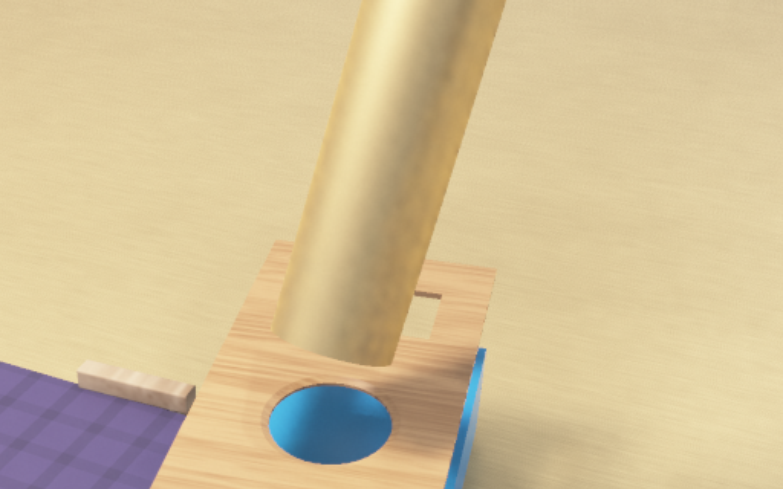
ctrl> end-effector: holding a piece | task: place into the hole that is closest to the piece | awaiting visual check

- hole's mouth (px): (330, 419)
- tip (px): (331, 344)
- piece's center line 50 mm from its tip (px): (392, 137)
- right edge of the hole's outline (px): (392, 420)
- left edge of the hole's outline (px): (268, 418)
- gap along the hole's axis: 24.0 mm
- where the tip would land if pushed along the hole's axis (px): (330, 419)
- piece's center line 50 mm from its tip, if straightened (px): (333, 156)
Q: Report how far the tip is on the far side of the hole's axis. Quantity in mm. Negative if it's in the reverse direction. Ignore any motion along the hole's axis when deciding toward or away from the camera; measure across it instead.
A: 0.0
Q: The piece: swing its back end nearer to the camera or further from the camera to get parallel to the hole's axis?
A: nearer
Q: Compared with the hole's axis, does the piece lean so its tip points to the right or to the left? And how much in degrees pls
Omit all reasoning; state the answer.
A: left, 16°
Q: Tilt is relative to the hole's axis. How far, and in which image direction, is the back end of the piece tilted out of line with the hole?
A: 16° to the right
